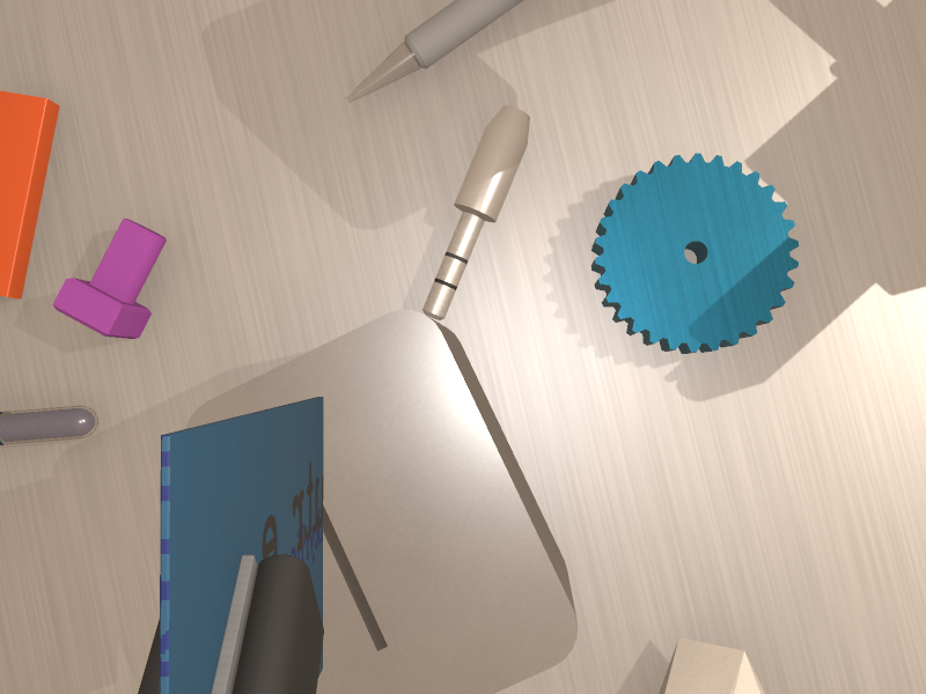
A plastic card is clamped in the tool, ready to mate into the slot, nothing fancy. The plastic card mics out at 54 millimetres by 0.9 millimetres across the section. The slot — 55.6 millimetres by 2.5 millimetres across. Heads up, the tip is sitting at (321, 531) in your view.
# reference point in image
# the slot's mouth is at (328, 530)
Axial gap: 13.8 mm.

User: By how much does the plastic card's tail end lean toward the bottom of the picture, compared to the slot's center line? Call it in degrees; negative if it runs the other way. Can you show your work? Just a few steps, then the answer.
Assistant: Tip at (321, 531)
50 mm back along its center line: (258, 607)
If it were straight, that would be at (228, 599)
The difference has a component of 7.0 px toward the bottom of the picture
At about 7.3 px/mm, that's 7.0 / 7.3 = 1.0 mm
Its tail end leans asin(1.0 / 50) = 1° that way, so its tip points toward the top of the picture
Answer: 1

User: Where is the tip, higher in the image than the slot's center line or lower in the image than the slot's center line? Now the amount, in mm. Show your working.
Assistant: Tip at (321, 531), slot at (328, 530)
Gap along the axis ≈ 13.8 mm
Pushed straight in, it lands at (337, 519)
Its miss has a component of 10.5 px toward the top of the picture
Scale that way ≈ 4.65 px/mm
Offset = 10.5 / 4.65 = 2.3 mm
Answer: 2.3 mm higher

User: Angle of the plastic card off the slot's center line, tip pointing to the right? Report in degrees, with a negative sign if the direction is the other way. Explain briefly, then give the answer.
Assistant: Tip at (321, 531)
50 mm back along its center line: (258, 607)
If it were straight, that would be at (228, 599)
The difference has a component of 29.4 px to the right
At about 7.04 px/mm, that's 29.4 / 7.04 = 4.2 mm
Its tail end leans asin(4.2 / 50) = 5° that way, so its tip points to the left
Answer: -5

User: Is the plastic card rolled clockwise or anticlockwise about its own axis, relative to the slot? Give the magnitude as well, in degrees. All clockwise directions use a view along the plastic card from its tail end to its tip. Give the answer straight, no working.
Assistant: 25 degrees clockwise

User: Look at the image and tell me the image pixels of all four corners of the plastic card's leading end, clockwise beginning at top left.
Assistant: (319, 403), (323, 403), (323, 660), (318, 660)

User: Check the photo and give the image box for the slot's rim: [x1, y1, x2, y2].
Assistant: [270, 411, 388, 651]

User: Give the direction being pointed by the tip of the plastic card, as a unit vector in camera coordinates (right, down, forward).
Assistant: [0.00, 0.02, 1.00]

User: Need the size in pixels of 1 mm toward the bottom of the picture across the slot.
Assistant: 4.6

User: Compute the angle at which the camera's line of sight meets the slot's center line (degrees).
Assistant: 17

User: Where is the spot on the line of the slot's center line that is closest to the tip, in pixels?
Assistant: (311, 542)
